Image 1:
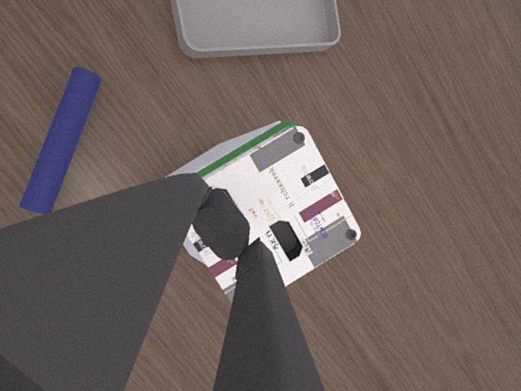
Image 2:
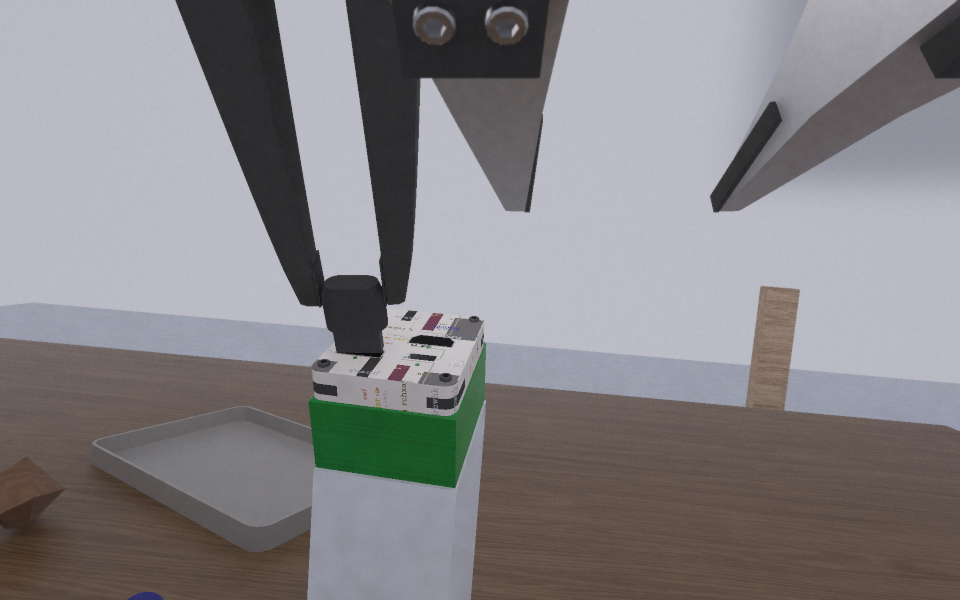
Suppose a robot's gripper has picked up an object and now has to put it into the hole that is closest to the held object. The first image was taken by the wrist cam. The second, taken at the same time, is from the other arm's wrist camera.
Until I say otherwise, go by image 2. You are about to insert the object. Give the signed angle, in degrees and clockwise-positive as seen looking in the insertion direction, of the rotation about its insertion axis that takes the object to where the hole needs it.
+9°
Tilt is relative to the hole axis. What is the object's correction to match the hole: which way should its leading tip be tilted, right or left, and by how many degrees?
Left, 4 degrees
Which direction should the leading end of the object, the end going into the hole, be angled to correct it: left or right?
left
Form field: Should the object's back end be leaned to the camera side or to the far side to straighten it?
The back end should be leaned 10° to the far side.
